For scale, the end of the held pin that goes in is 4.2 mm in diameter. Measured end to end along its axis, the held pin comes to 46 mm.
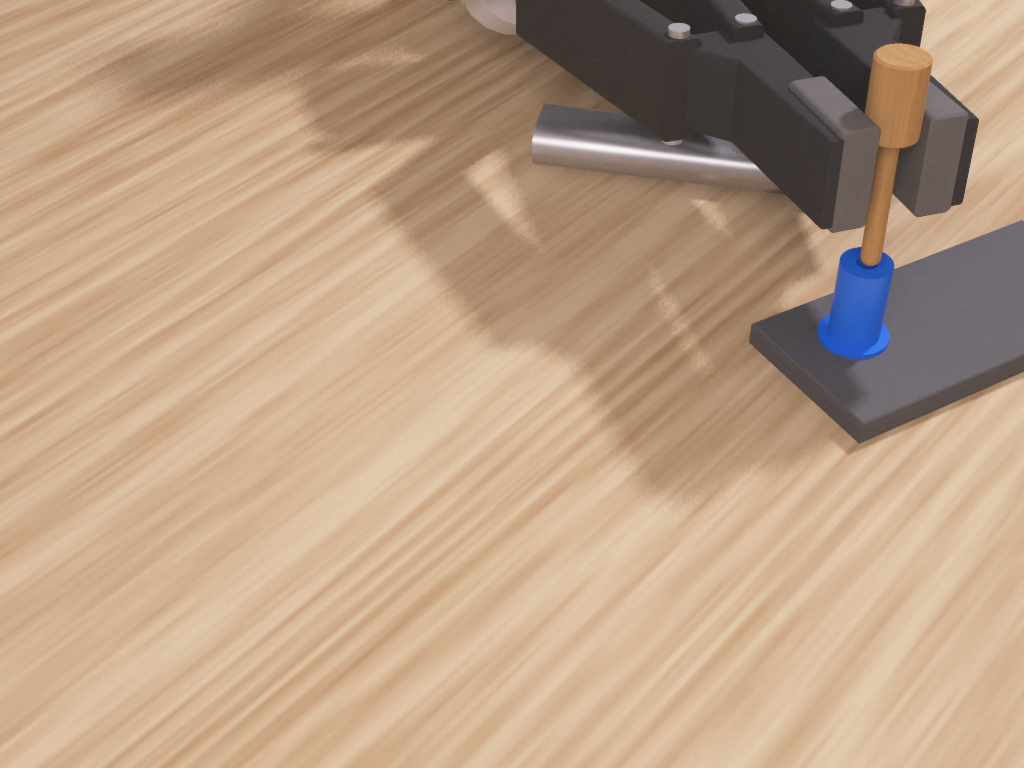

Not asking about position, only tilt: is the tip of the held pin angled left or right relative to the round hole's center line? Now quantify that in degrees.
Right, 2°
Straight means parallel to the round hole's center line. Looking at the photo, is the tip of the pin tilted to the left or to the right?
To the right.
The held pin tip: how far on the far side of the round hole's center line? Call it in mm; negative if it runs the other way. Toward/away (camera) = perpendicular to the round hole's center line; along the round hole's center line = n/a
-2
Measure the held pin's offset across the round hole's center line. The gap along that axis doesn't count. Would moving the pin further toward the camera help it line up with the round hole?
No
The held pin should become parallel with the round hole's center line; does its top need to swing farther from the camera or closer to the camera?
Closer
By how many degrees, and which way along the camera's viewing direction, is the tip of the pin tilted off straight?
3° toward the camera
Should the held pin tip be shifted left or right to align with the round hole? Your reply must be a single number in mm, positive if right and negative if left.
-1
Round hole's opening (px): [867, 262]
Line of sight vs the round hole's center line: 55°
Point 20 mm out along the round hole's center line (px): [882, 180]
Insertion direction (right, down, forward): [-0.01, 0.76, 0.65]
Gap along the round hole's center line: 1 mm
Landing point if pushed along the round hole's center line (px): [868, 269]
